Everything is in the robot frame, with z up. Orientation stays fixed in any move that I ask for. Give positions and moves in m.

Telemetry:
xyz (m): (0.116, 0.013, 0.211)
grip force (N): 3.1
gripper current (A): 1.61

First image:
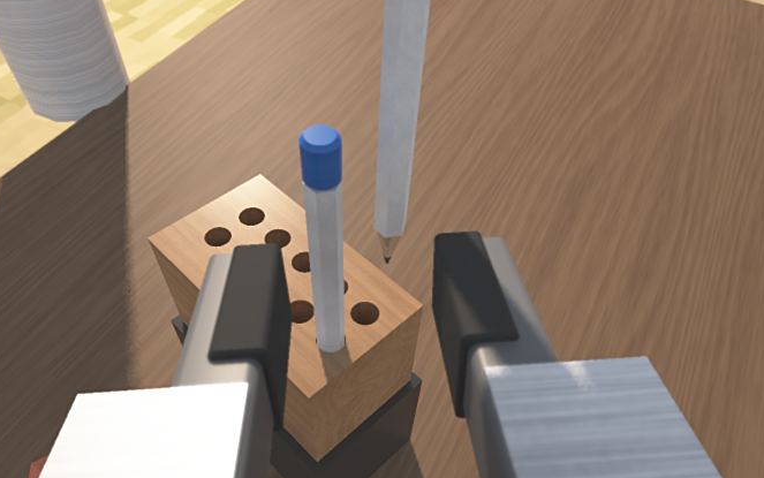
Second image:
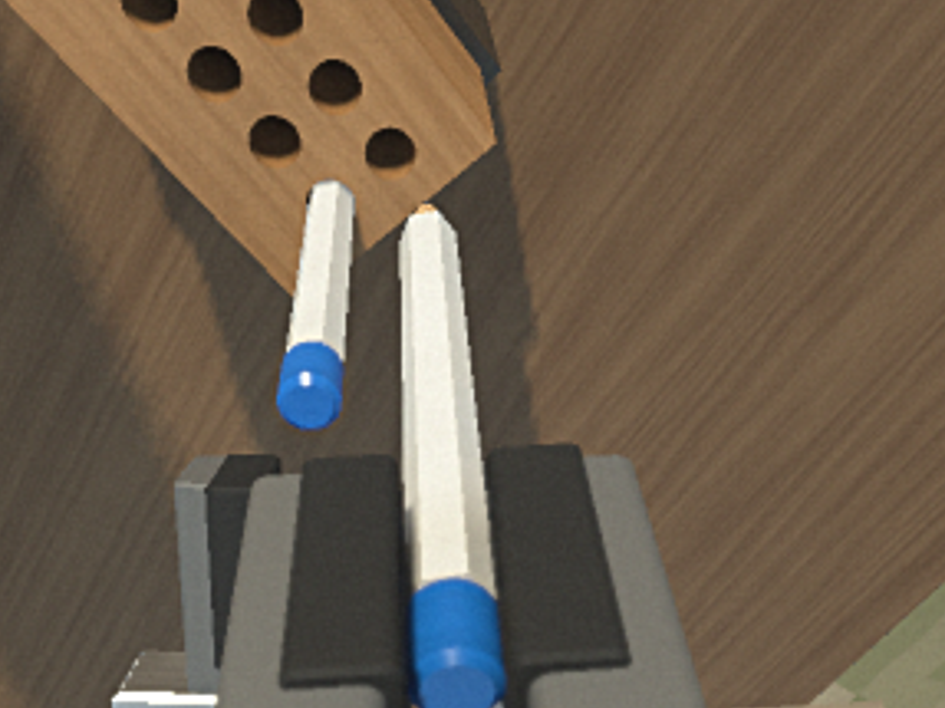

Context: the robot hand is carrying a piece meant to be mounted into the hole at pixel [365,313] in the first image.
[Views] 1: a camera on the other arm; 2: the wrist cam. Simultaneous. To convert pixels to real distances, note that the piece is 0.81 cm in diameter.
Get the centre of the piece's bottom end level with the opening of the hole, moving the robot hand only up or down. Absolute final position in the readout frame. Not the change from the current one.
(0.116, 0.013, 0.188)
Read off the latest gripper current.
1.61 A
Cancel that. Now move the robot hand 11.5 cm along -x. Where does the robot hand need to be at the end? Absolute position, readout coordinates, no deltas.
(0.001, 0.013, 0.211)
